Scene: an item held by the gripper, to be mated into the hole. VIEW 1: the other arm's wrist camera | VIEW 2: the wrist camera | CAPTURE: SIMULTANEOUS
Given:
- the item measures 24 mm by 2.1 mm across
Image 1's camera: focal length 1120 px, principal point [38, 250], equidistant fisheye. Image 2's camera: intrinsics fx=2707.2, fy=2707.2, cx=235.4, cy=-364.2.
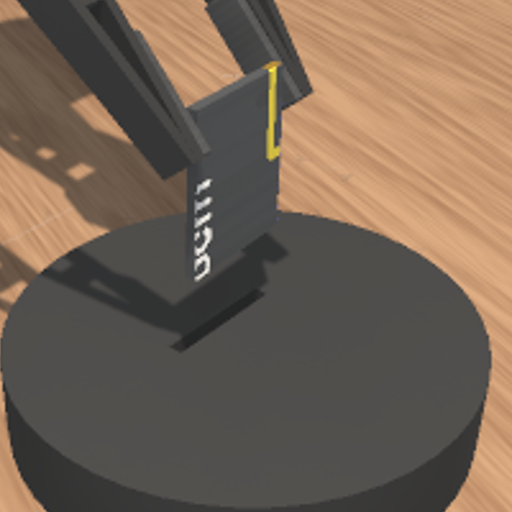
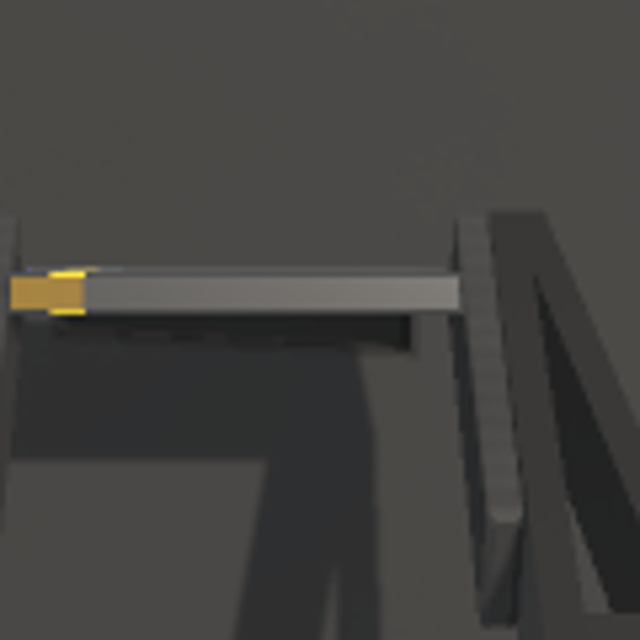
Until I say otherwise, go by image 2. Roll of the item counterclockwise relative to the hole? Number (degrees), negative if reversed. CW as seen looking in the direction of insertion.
2.6
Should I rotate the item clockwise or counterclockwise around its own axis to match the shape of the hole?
clockwise
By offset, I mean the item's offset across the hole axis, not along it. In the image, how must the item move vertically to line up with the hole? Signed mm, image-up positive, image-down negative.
-3.1 mm
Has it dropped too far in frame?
No
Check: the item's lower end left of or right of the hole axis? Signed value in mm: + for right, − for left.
0.2
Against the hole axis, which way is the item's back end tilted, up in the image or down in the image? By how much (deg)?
up, 1.0 degrees
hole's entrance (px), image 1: [219, 317]
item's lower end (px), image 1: [233, 250]
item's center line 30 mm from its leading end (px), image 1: [236, 95]
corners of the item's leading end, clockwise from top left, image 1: [185, 277], [267, 221], [276, 225], [195, 282]
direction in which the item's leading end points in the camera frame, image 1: [0.07, 0.84, 0.53]
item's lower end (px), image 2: [238, 284]
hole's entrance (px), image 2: [234, 322]
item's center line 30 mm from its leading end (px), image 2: [235, 292]
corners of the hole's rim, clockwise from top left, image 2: [58, 293], [412, 310], [410, 351], [56, 334]
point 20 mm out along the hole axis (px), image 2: [234, 337]
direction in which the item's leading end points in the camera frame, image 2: [0.01, 0.22, 0.98]
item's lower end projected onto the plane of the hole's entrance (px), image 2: [237, 277]
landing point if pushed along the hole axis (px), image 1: [232, 324]
